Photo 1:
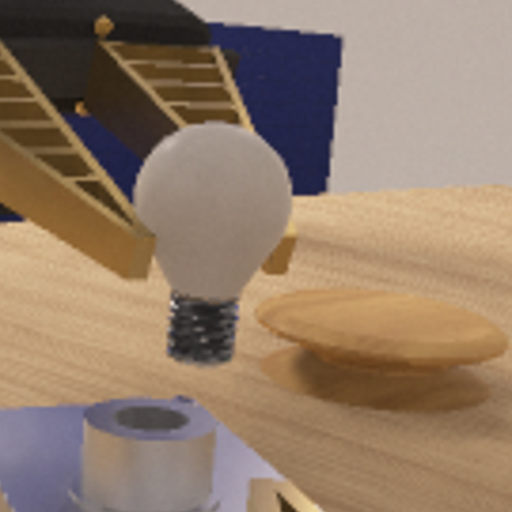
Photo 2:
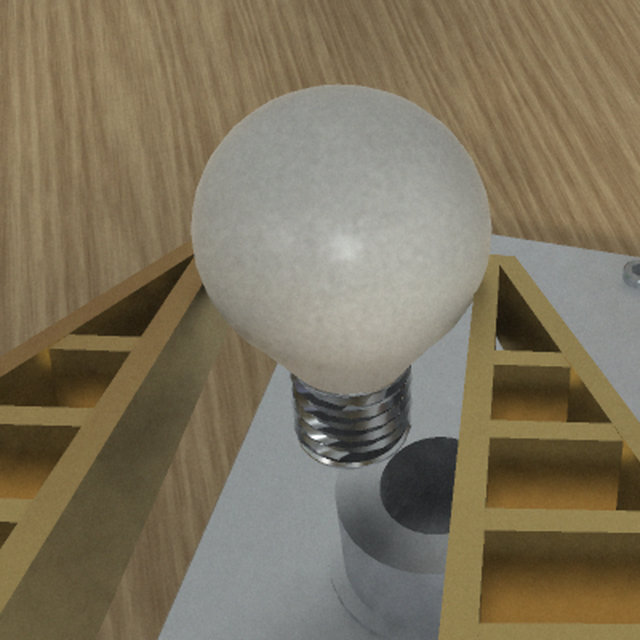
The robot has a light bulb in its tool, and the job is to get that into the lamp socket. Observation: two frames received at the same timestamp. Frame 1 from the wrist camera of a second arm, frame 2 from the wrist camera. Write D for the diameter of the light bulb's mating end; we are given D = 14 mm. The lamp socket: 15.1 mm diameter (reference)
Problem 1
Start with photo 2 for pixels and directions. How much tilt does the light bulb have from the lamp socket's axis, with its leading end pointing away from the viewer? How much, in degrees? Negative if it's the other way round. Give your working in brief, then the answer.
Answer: Leading end at (353, 427)
30 mm back along its center line: (346, 241)
If it were straight, that would be at (335, 253)
The difference has a component of 11.8 px away from the viewer
At about 6.75 px/mm, that's 11.8 / 6.75 = 1.7 mm
Its top leans asin(1.7 / 30) = 3° that way, so its leading end points toward the viewer
Answer: -3
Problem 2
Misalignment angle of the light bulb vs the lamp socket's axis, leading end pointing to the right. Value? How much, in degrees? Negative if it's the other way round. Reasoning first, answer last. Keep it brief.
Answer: Leading end at (353, 427)
30 mm back along its center line: (346, 241)
If it were straight, that would be at (335, 253)
The difference has a component of 12.1 px to the right
At about 9.96 px/mm, that's 12.1 / 9.96 = 1.2 mm
Its top leans asin(1.2 / 30) = 2° that way, so its leading end points to the left
Answer: -2
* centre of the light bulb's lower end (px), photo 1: (199, 355)
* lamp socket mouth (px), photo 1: (150, 418)
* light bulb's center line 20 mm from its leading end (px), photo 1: (208, 258)
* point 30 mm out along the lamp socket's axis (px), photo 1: (160, 269)
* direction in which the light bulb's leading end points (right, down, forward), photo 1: [-0.10, 0.90, 0.43]
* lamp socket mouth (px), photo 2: (438, 484)
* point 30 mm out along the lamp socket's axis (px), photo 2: (435, 333)
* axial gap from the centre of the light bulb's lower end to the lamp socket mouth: 12.1 mm
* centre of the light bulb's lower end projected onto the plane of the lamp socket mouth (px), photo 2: (359, 482)
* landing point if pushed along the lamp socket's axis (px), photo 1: (195, 413)
